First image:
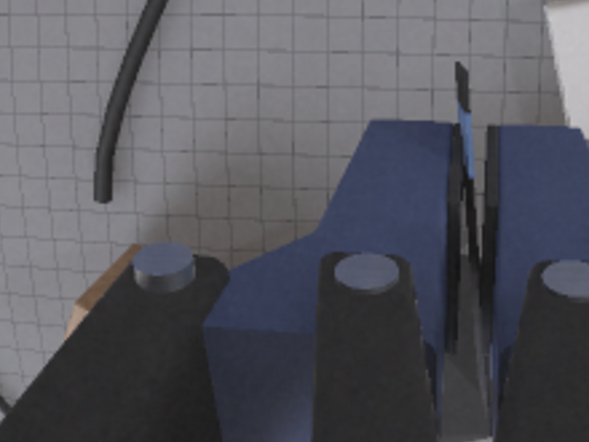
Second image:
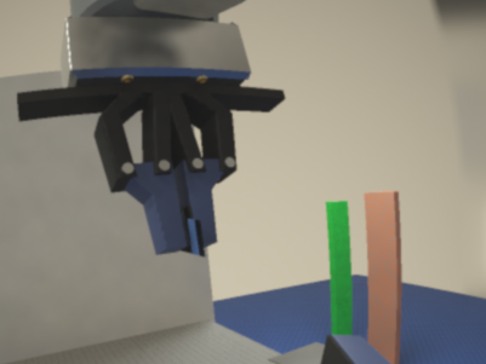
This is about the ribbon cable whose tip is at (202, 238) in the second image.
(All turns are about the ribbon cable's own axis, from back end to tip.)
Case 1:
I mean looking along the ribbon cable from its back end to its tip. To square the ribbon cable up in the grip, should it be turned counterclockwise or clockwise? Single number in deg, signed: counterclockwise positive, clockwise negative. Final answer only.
4

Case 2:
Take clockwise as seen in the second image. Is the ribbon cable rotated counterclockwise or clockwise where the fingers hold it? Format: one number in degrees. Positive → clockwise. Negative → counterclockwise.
-4
